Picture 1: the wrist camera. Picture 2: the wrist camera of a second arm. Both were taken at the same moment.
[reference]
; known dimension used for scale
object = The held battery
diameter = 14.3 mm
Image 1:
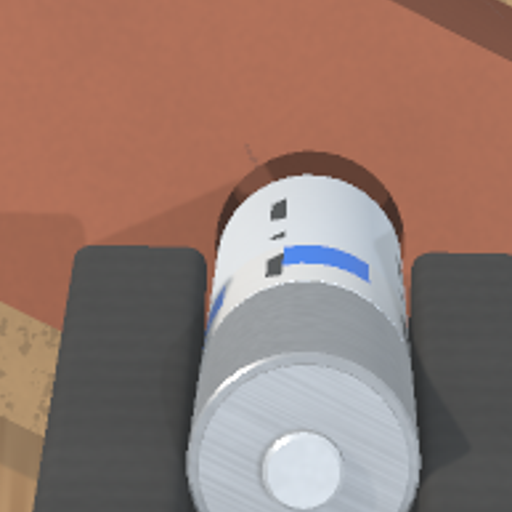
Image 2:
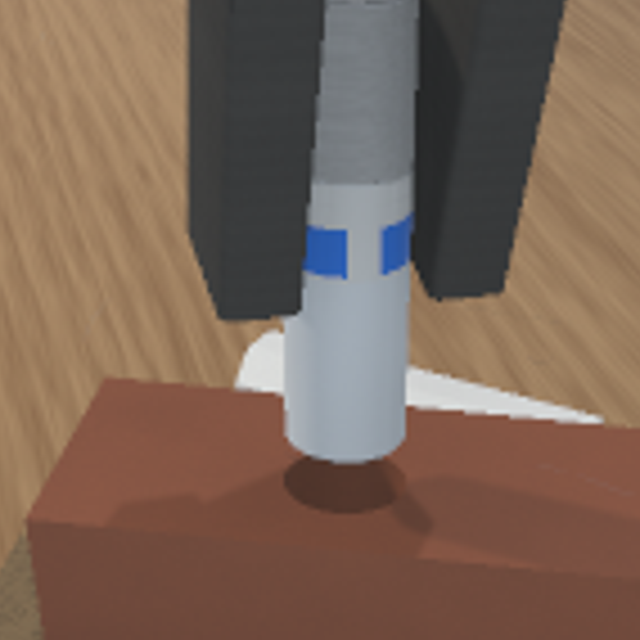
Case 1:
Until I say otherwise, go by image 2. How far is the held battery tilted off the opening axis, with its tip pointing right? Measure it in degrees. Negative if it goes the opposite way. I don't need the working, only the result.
0
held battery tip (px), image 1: x=309, y=264
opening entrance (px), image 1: x=310, y=244
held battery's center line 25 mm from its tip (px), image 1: x=306, y=353
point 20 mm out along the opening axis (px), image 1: x=308, y=309
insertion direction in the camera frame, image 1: [-0.04, -0.16, 0.99]
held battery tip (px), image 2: x=345, y=434
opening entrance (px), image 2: x=345, y=480
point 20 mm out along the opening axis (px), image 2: x=346, y=327
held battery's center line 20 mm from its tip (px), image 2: x=346, y=274
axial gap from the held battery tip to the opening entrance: 6.4 mm
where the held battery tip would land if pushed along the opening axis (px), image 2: x=345, y=480
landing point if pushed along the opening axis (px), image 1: x=309, y=244
